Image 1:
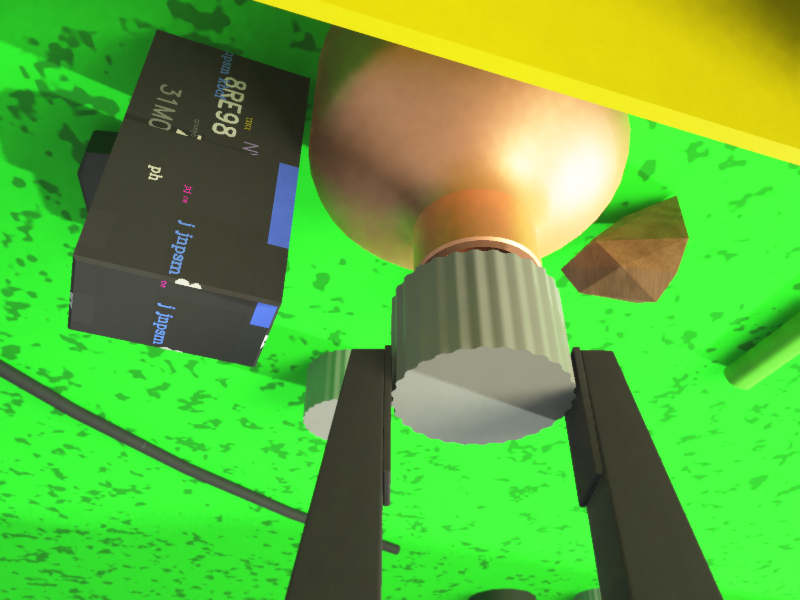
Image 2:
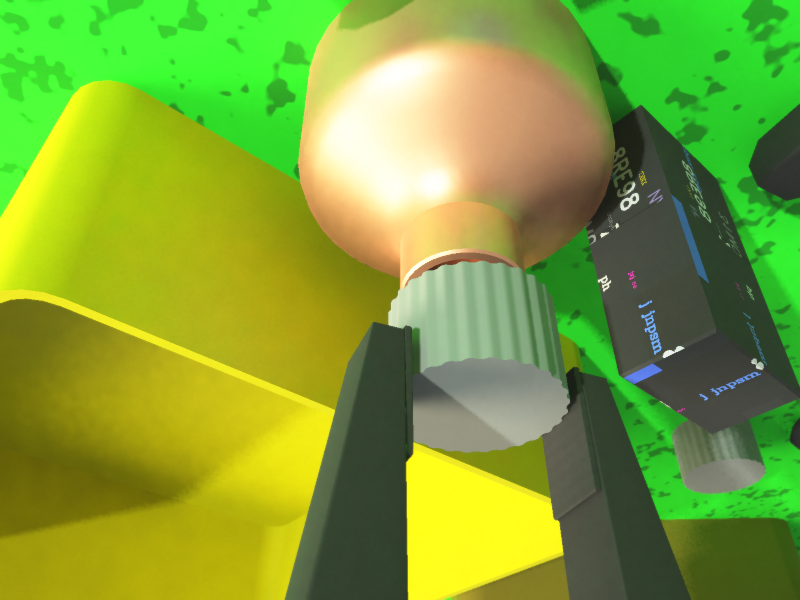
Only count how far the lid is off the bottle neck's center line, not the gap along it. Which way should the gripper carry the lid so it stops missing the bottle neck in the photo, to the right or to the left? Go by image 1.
It should carry it to the right.
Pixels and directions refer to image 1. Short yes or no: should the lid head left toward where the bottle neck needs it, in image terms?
No
